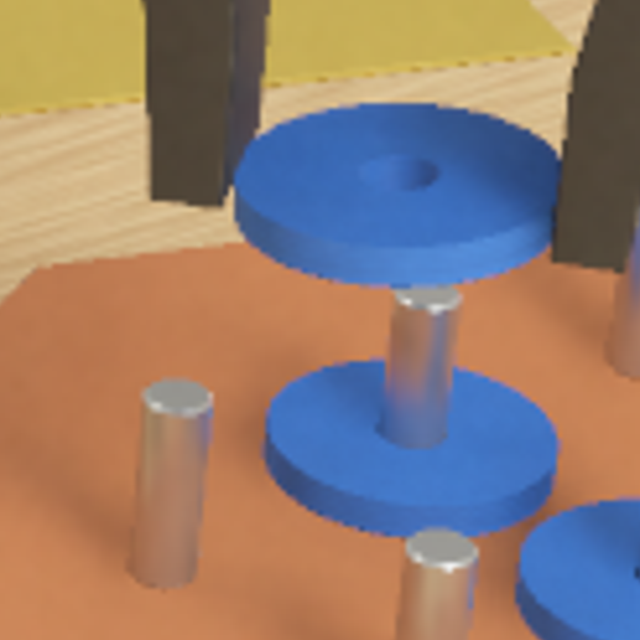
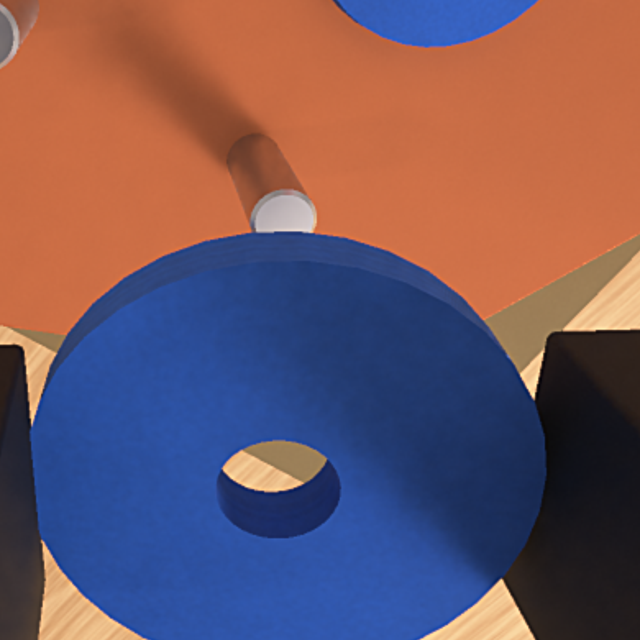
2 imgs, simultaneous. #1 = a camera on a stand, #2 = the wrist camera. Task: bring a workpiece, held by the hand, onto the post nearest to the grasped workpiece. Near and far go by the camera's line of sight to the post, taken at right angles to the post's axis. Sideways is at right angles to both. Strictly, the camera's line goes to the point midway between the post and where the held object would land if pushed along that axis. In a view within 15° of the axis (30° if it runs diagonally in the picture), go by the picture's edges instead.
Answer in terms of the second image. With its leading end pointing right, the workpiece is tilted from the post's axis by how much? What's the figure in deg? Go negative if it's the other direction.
4
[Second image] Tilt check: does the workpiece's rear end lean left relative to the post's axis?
yes
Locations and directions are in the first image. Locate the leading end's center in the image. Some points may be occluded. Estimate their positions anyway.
(399, 213)
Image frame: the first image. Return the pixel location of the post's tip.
(442, 545)
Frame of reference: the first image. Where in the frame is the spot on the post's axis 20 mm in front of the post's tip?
(459, 402)
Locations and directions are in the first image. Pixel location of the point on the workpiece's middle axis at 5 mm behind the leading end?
(399, 175)
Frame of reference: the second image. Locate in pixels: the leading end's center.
(271, 446)
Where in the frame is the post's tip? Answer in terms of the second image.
(284, 222)
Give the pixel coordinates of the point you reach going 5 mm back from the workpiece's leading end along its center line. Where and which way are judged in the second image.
(277, 488)
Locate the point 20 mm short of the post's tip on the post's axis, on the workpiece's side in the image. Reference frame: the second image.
(318, 293)
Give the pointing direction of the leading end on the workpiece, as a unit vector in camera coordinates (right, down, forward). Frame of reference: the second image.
[0.07, -0.39, 0.92]
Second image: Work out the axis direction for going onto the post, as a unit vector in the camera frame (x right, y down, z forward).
[-0.01, -0.40, 0.92]
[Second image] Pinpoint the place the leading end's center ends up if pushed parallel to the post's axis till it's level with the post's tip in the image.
(213, 230)
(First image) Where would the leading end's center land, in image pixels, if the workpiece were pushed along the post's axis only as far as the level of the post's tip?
(363, 535)
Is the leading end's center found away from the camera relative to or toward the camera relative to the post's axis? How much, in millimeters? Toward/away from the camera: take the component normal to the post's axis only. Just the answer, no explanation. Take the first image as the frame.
away, 0.2 mm
